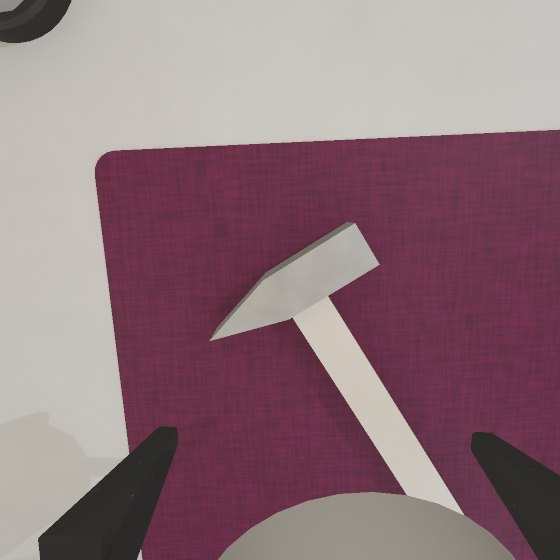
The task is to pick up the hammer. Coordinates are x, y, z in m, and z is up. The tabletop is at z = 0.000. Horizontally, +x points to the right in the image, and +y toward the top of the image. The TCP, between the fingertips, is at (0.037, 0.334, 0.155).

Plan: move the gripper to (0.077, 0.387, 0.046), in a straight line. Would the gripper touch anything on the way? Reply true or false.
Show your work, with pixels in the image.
Path of the gripper's tip: (324, 438) to (372, 254)
Height above the table: 0.155 m to 0.046 m
Nothing is in the way.
Answer: false

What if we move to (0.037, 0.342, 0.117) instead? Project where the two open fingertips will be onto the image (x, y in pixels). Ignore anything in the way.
(199, 370) and (430, 374)

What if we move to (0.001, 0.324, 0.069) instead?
(157, 365) and (333, 368)

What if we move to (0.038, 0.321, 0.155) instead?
(180, 470) and (468, 475)
